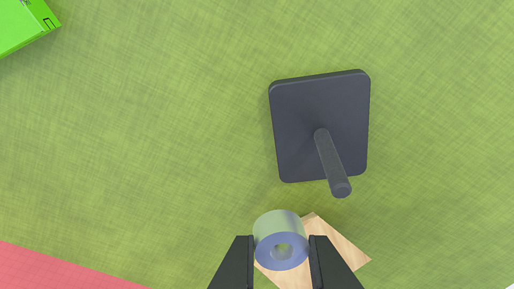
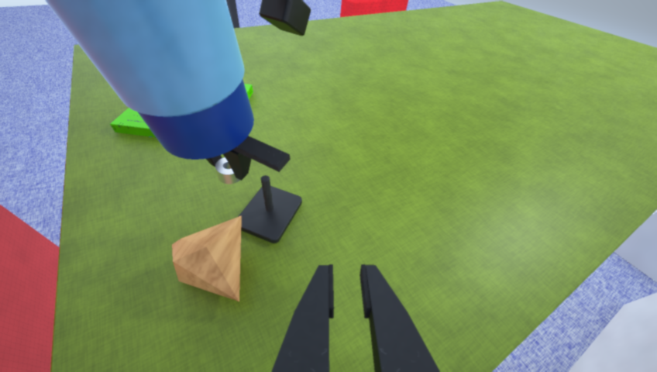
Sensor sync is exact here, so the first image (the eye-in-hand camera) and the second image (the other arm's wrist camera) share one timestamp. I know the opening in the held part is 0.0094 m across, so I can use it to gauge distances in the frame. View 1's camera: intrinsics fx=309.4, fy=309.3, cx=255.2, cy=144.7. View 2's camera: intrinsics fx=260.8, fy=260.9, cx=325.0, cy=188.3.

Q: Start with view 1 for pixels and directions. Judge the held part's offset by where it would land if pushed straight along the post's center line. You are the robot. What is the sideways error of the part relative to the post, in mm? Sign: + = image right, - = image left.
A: -28 mm
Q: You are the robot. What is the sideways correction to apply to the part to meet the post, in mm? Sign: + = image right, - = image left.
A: +28 mm
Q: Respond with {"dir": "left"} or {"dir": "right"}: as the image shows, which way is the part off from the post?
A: {"dir": "left"}
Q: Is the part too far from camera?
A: Yes
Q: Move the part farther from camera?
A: No
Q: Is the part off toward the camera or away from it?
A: away
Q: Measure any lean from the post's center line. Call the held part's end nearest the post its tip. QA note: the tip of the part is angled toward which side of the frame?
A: Left
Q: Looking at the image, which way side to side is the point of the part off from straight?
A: Left
